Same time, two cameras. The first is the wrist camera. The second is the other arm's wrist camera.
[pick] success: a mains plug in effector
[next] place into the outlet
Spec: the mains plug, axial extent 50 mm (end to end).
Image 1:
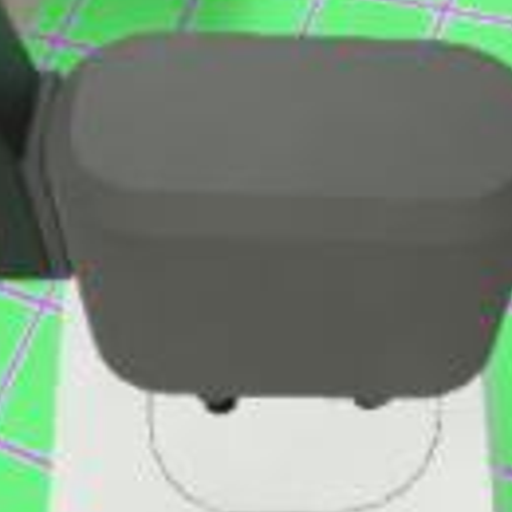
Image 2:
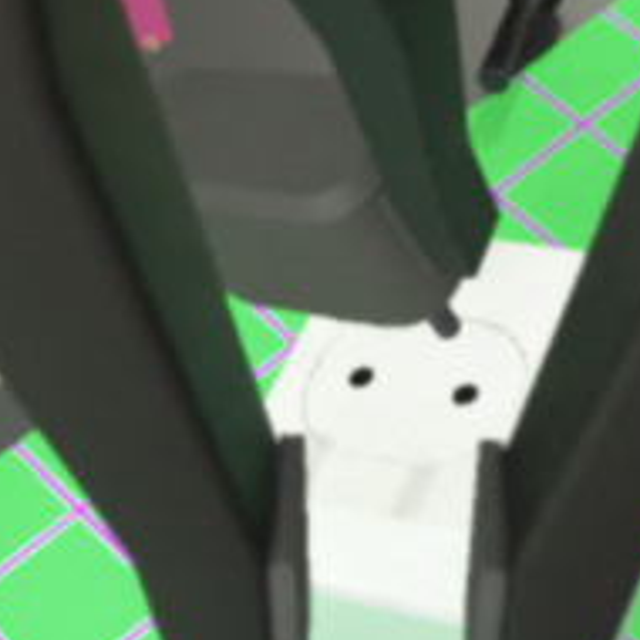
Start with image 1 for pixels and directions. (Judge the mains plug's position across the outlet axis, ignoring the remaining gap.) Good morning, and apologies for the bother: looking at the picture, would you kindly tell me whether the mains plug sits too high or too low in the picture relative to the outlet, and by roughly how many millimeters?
Too low, by 3 mm
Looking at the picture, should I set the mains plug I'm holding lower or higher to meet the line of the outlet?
higher
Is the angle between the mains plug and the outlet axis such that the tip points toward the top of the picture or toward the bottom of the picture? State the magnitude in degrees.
12° down
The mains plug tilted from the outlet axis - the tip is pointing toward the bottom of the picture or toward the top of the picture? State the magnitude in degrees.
12° down
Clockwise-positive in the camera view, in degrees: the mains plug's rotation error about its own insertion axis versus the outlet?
2°
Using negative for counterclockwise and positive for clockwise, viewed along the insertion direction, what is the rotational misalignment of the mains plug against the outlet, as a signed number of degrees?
+2°
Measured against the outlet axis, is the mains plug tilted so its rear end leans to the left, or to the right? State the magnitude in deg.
2° right
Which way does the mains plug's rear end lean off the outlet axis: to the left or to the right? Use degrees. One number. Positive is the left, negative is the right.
-2
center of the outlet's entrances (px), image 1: (295, 394)
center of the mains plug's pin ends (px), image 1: (294, 391)
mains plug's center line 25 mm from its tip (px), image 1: (297, 276)
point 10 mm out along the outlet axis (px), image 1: (292, 373)
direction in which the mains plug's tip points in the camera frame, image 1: [-0.06, 0.59, 0.80]
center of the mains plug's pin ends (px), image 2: (397, 320)
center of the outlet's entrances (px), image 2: (412, 385)
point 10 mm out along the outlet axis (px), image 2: (395, 346)
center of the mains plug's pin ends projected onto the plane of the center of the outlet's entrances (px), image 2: (418, 371)
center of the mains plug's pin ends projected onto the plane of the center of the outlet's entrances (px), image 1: (296, 417)
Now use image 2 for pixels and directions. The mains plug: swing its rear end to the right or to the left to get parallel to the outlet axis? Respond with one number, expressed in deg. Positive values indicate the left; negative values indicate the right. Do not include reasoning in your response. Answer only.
-9
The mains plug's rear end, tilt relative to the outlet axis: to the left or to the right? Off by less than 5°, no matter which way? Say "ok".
left
